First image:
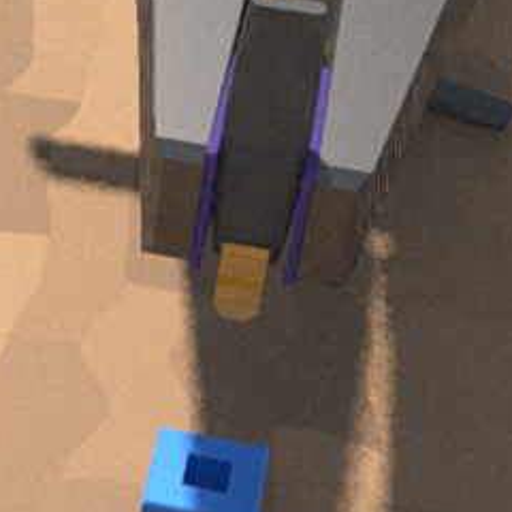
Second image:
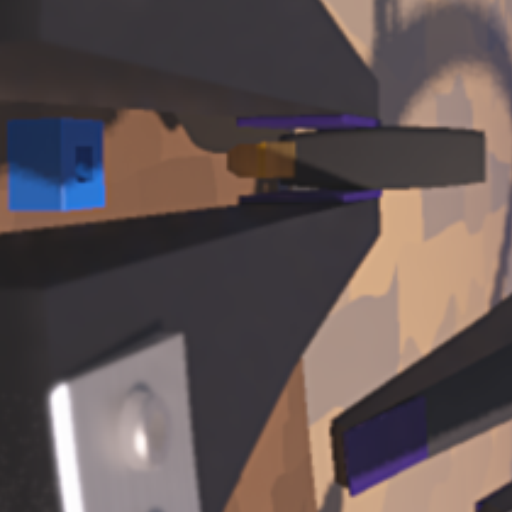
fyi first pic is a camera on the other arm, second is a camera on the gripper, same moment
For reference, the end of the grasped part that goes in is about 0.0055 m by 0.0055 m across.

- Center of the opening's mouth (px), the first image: (207, 473)
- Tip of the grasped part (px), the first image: (235, 312)
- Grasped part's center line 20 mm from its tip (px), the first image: (258, 179)
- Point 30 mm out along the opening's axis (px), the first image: (237, 300)
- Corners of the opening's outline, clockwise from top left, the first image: (187, 453), (232, 461), (227, 493), (181, 484)
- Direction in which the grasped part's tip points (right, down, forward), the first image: [-0.06, 0.78, 0.62]
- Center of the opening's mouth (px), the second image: (84, 164)
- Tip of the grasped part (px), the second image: (229, 161)
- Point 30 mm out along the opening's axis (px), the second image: (240, 160)
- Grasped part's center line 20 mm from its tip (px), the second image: (344, 158)
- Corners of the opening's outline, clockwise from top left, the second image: (75, 145), (92, 145), (93, 181), (76, 182)
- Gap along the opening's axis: 28.1 mm
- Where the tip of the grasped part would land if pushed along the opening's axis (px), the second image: (84, 164)
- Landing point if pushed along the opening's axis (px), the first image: (207, 473)
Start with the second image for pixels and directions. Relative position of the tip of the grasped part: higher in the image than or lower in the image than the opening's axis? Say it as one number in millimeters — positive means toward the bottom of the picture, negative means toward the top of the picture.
0.0
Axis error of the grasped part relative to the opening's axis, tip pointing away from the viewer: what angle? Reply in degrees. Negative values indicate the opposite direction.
0
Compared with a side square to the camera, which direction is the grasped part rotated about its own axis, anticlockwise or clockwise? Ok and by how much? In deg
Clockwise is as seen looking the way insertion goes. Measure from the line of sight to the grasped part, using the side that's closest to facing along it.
Hard to tell from this view: probably between 16° clockwise and 19° anticlockwise. I'd look again from closer, or from another side.
